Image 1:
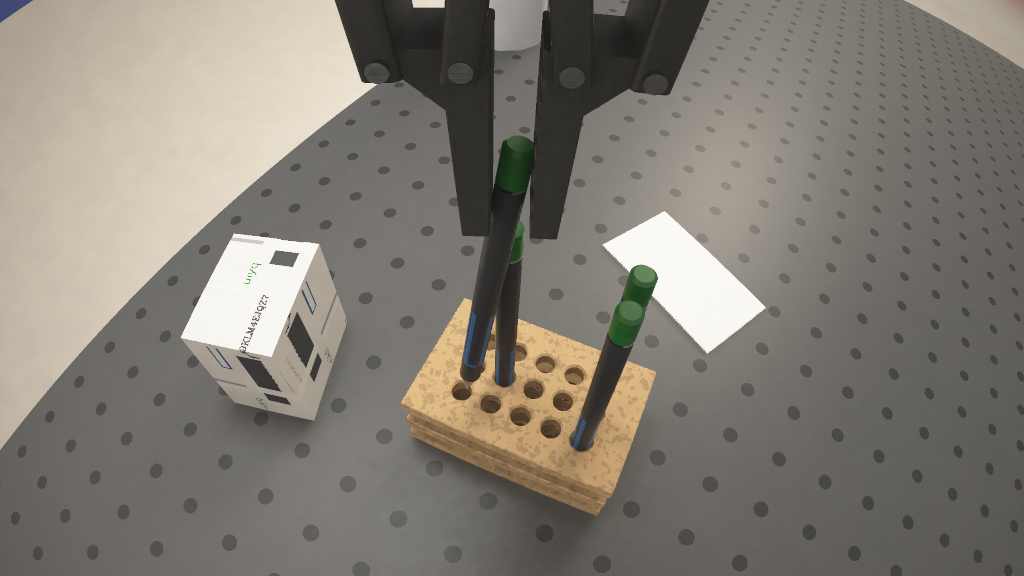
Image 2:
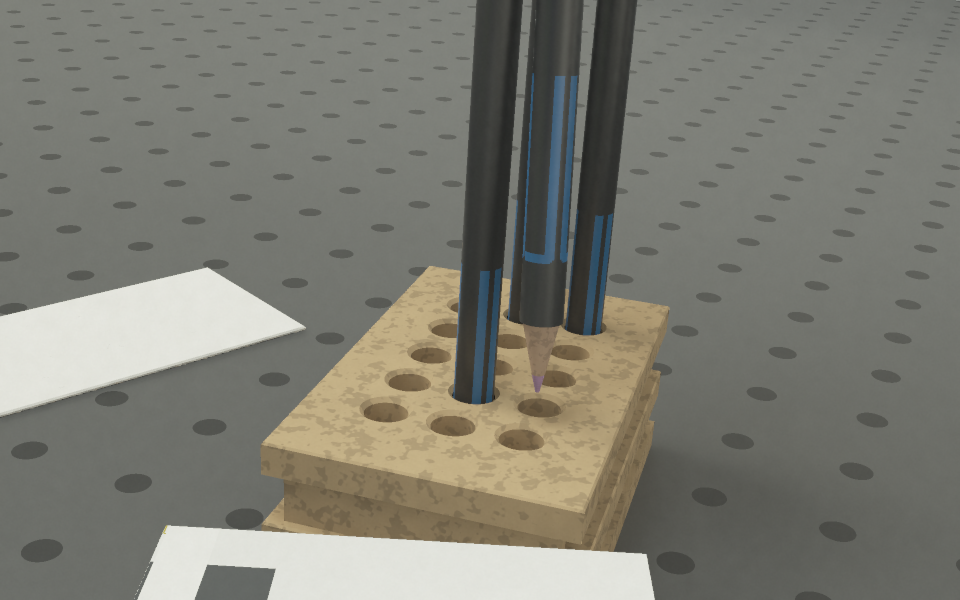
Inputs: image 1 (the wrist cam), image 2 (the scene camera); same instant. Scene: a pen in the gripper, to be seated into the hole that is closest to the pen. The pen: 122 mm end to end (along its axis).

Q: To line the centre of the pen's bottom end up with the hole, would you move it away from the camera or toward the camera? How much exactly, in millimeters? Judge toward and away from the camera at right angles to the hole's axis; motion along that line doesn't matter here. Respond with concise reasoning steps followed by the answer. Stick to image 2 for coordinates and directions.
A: Image 2: lower end at (537,391), hole at (521,436)
Image 1: lower end at (466,388), hole at (461,390)
Let g be the gap along the axis, d the offset away from image 2's camera, and s the offset to the right in image 2
s ≈ 2.1 mm
In image 2 it looks 8.3 mm out along the axis: 0.87 g + 0.49 d = 8.3
In image 1 it looks 2.1 mm across the axis (right is positive): 0.94 d - 0.34 s = 2.1
Solving: g = 7.9 mm, d = 3.0 mm
Final answer: Toward, 3.0 mm
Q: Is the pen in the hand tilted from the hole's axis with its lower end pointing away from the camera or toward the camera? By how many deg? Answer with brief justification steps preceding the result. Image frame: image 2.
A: If it were straight, the pen would be seen about 63° from end-on
It's seen about 70° from end-on
Its back end leans 70 - 63 = 7° away from the camera, so its lower end points toward the camera
Final answer: Toward, 7 degrees
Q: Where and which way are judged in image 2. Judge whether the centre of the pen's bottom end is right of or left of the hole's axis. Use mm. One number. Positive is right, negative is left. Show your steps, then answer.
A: Lower end at (537,391), hole at (521,436)
Gap along the axis ≈ 7.9 mm
Pushed straight in, it lands at (533,429)
Its miss has a component of 11.4 px right
Scale that way ≈ 5.46 px/mm
Offset = 11.4 / 5.46 = 2.1 mm
Final answer: 2.1
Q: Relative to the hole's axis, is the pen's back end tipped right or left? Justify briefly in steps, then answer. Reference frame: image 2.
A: Lower end at (537,391)
50 mm back along its center line: (553,116)
If it were straight, that would be at (560,124)
The difference has a component of 8.2 px left
At about 5.94 px/mm, that's 8.2 / 5.94 = 1.4 mm
Its back end leans asin(1.4 / 50) = 2° that way, so its lower end points right
Final answer: Left
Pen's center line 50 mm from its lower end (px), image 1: (481,320)
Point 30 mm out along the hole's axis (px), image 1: (457,354)
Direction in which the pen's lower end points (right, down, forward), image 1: [-0.16, 0.58, 0.80]
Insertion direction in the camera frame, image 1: [-0.03, 0.59, 0.81]
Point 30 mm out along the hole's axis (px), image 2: (534,285)
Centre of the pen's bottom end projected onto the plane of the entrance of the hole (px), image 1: (467,396)
